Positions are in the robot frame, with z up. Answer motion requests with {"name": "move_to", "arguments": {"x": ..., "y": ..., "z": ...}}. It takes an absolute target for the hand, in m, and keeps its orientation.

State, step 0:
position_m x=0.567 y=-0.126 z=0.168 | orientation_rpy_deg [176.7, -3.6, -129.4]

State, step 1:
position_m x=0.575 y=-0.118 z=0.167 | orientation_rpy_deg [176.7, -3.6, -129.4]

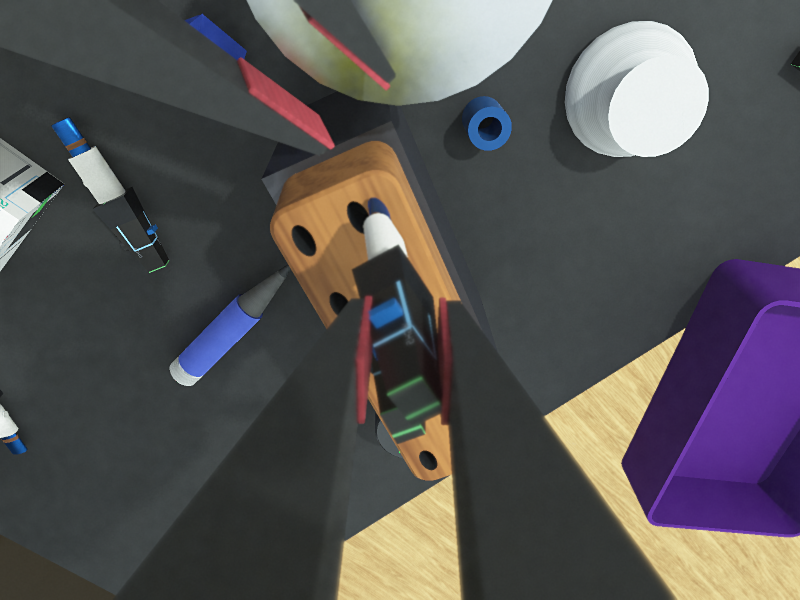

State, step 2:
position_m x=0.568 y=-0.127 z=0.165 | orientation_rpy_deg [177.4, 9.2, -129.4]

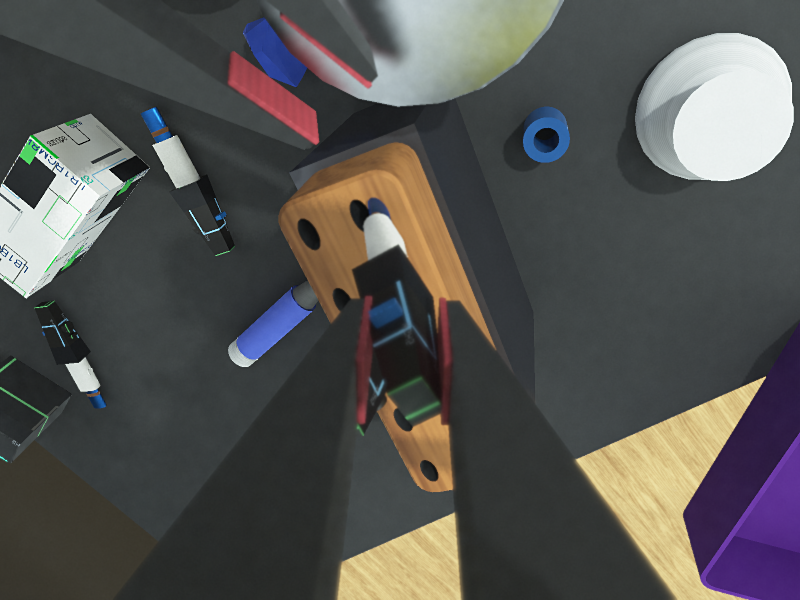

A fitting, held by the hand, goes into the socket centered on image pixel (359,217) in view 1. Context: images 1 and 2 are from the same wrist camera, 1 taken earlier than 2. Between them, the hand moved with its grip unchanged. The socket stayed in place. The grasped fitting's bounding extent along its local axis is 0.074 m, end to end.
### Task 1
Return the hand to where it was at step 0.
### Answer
{"name": "move_to", "arguments": {"x": 0.567, "y": -0.126, "z": 0.168}}
